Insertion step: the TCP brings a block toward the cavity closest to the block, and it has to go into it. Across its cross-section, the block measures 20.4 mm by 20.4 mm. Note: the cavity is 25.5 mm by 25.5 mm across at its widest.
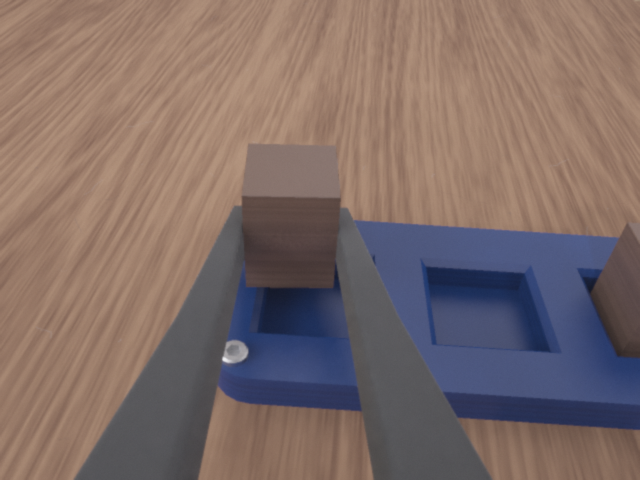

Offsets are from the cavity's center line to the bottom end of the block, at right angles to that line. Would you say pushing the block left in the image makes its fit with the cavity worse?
Yes
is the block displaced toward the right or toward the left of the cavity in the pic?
toward the left
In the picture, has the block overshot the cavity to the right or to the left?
It has overshot to the left.
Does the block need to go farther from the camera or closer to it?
Closer to the camera, by 9.1 mm.
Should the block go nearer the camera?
Yes
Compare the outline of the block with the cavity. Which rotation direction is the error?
Counterclockwise
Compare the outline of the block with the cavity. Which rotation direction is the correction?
Clockwise
